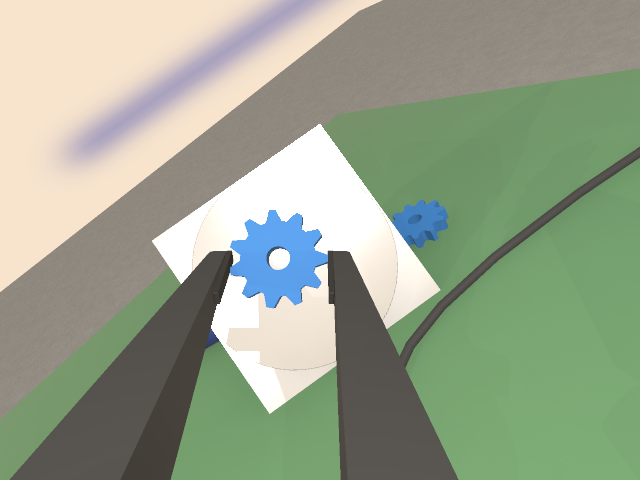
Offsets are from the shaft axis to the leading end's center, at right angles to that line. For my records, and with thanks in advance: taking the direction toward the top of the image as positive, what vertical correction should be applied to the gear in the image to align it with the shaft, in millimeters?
+0.9 mm

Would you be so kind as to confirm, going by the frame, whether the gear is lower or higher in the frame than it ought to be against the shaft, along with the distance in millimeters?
Lower, 0.9 mm

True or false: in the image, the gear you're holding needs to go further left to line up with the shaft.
True

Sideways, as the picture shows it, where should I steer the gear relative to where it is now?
Further left

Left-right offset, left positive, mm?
-1.1 mm
